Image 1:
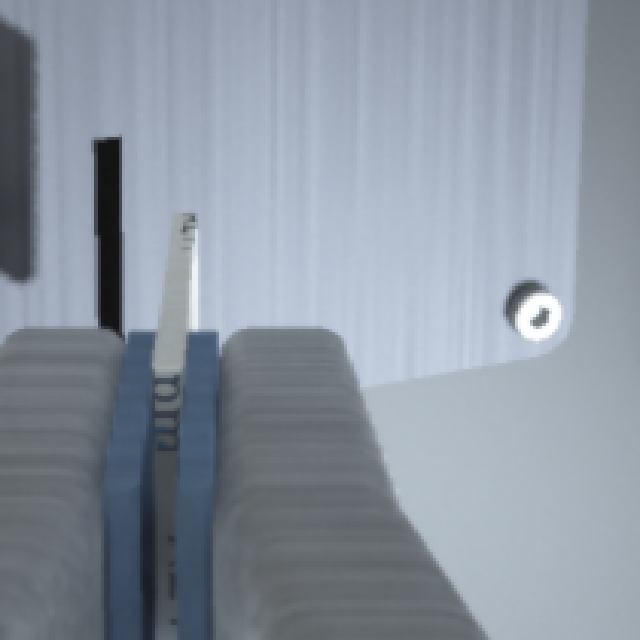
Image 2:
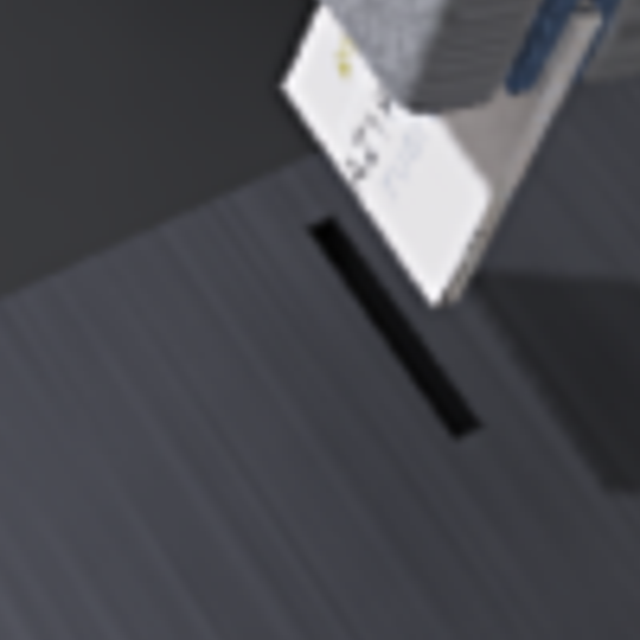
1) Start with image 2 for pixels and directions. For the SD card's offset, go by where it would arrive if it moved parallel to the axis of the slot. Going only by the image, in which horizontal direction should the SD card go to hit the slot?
Rightward

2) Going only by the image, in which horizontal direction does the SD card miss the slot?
Leftward

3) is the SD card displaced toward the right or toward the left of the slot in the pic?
toward the left

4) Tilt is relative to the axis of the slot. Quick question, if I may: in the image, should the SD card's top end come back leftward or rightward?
It should come back 19° leftward.

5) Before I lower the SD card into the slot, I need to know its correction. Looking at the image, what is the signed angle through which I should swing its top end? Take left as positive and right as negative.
19°

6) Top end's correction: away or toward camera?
toward

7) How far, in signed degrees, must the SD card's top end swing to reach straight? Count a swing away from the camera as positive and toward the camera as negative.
-9°

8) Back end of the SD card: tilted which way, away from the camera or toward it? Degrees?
Away from the camera, 9°
